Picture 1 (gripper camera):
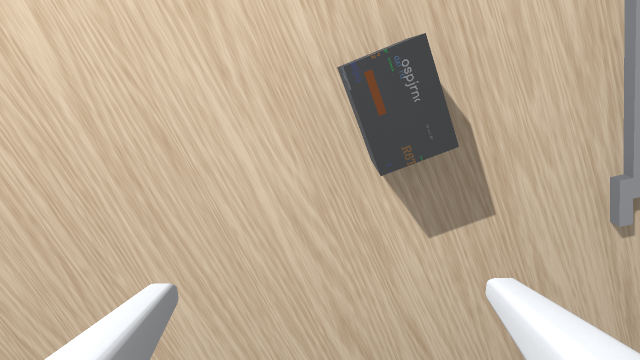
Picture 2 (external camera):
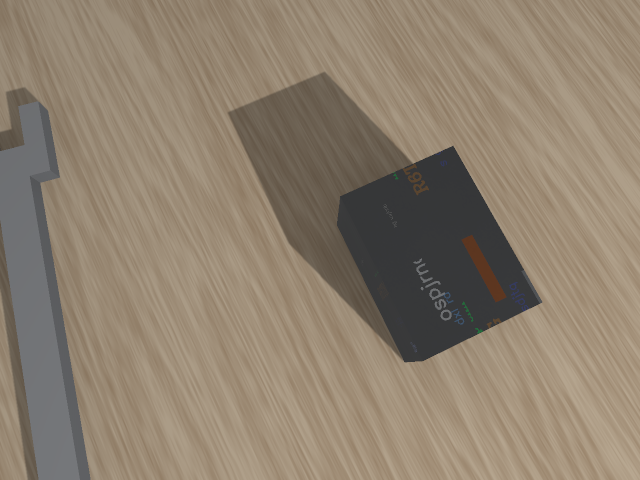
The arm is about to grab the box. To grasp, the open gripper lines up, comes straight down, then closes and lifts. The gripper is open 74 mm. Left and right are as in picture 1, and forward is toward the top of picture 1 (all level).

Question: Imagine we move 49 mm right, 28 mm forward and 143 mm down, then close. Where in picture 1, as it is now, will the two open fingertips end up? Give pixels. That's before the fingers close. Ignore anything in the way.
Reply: [341, 108] and [469, 107]

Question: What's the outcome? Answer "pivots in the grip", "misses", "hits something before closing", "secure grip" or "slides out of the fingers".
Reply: secure grip

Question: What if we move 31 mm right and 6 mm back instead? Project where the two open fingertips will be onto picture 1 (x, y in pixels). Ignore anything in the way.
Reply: [306, 313] and [606, 308]

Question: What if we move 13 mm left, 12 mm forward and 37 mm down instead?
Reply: [171, 197] and [401, 193]
